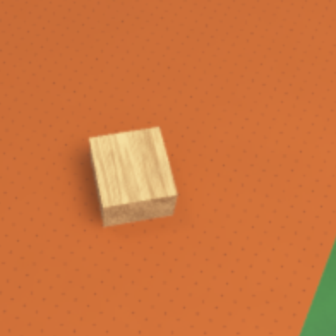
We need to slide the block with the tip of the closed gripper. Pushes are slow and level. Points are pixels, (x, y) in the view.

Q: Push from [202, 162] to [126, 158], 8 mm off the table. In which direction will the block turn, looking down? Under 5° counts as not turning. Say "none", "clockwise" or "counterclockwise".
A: counterclockwise

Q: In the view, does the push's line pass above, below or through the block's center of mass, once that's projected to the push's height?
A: Above it
